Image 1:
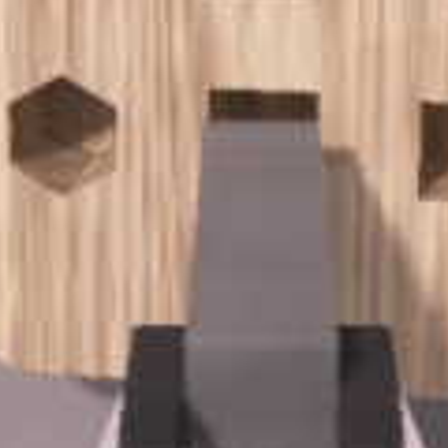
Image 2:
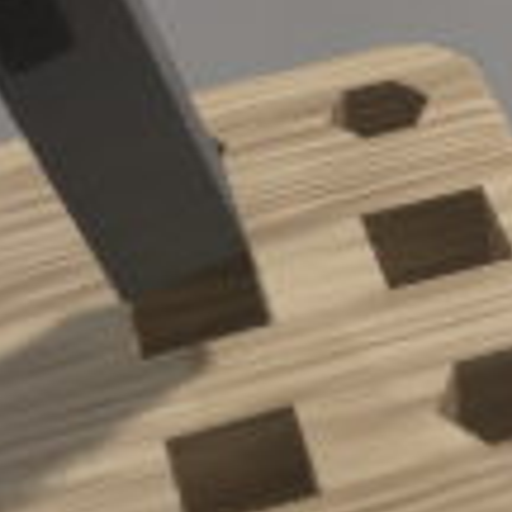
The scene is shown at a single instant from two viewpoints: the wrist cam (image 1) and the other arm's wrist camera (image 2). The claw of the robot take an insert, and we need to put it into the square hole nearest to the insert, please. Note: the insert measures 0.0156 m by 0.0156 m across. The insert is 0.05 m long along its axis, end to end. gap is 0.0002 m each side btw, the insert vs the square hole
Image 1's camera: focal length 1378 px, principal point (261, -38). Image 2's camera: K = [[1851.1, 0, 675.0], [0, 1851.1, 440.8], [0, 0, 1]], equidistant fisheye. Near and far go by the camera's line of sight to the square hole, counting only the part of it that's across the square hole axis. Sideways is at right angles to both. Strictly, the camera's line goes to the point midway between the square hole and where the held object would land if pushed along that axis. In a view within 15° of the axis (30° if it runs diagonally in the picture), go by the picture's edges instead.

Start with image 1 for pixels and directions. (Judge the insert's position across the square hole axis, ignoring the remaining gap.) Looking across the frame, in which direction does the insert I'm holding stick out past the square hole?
To the right.
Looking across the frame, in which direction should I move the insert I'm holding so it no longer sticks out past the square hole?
To the left.
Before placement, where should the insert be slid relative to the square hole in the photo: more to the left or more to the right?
It should be slid more to the left.
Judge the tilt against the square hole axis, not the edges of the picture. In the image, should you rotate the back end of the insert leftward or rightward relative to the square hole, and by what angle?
Leftward, 9°
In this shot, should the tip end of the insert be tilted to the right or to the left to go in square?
It should be tilted to the right.
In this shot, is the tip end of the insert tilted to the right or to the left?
It's tilted to the left.
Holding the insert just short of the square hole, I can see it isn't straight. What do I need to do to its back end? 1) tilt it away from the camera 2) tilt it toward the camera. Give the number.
2
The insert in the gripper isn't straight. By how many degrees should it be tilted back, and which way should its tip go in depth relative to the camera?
9°, tip away from the camera
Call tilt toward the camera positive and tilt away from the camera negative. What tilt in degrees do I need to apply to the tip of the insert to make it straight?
-9°
